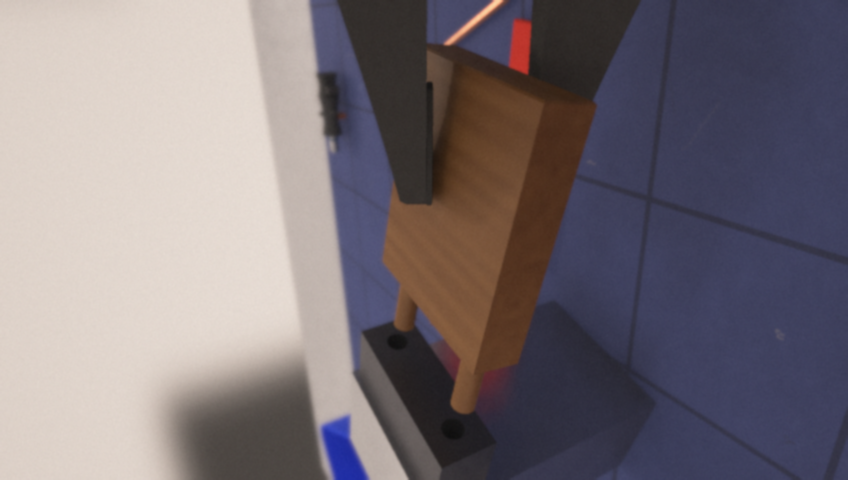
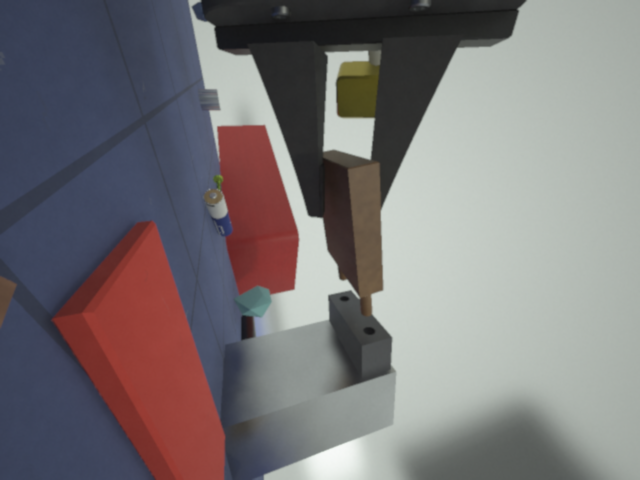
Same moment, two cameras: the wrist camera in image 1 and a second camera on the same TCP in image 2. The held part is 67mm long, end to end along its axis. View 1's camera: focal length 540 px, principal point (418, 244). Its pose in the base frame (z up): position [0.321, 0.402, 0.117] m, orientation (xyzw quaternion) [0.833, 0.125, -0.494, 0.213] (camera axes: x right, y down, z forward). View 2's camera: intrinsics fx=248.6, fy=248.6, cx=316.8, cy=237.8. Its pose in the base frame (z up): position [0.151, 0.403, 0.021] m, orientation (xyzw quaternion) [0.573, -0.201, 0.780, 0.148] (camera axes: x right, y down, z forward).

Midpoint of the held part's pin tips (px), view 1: (430, 363)
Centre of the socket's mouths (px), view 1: (423, 382)
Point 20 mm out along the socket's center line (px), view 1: (431, 326)
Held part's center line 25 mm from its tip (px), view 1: (449, 272)
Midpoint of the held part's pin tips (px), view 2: (354, 294)
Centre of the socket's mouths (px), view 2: (355, 313)
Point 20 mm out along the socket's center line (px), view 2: (355, 277)
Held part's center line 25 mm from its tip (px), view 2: (349, 251)
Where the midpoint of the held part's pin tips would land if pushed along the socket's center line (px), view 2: (354, 310)
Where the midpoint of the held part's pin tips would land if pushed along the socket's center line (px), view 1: (426, 388)
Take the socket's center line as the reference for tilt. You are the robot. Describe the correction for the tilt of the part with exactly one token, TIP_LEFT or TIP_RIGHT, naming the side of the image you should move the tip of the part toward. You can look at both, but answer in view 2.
TIP_LEFT
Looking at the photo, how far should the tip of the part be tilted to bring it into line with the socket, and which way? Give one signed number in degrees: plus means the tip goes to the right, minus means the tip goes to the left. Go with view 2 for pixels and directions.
-4°
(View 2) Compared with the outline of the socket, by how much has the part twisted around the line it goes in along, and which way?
Clockwise, 2°.
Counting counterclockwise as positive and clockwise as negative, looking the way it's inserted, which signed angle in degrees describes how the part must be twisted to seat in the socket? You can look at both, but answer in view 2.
2°
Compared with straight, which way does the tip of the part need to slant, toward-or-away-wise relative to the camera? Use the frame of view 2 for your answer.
Toward the camera
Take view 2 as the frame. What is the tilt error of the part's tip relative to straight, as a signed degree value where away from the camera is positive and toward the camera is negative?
+9°
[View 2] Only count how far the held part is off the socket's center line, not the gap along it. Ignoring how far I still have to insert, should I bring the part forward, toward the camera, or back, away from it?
I should bring it forward.
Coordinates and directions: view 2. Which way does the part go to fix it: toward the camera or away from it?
Toward the camera, 2.0 mm.
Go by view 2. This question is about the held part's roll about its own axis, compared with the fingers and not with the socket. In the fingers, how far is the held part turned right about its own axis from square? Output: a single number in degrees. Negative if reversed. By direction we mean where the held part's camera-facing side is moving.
27
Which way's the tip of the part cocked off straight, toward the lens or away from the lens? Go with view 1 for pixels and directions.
Toward
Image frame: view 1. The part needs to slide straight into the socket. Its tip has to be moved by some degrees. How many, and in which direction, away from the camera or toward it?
10 degrees, away from the camera.
